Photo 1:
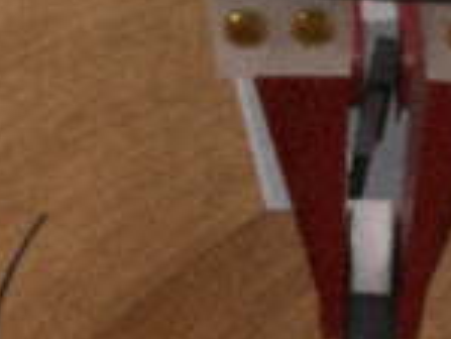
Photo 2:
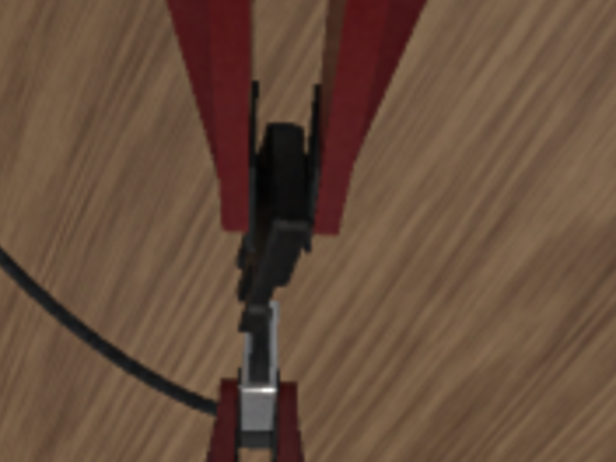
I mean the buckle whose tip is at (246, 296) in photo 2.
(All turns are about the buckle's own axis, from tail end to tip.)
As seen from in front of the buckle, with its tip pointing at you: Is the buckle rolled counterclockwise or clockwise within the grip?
clockwise
